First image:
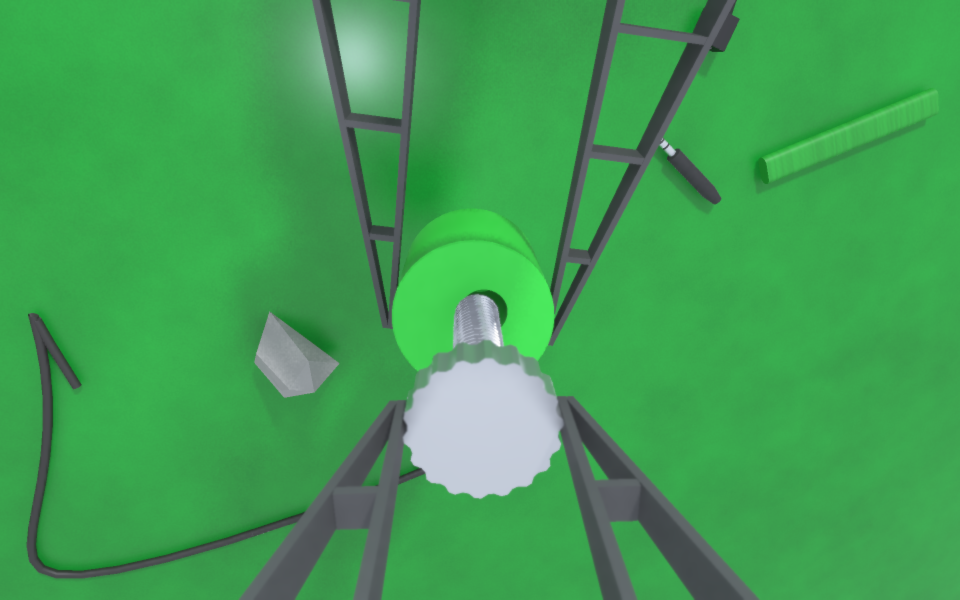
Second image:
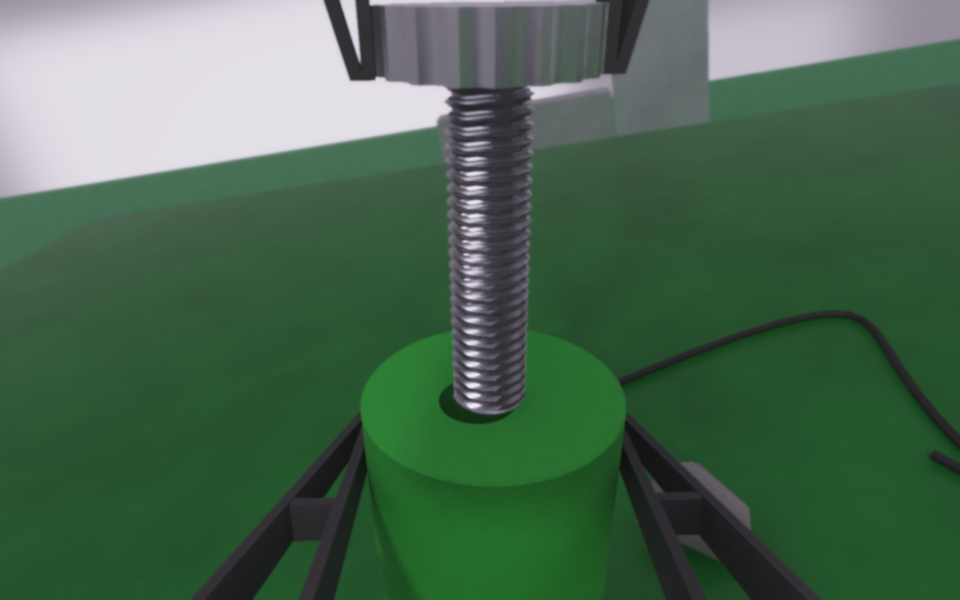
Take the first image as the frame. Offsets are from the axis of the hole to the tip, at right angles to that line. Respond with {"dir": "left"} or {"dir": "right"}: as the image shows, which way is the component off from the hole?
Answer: {"dir": "left"}
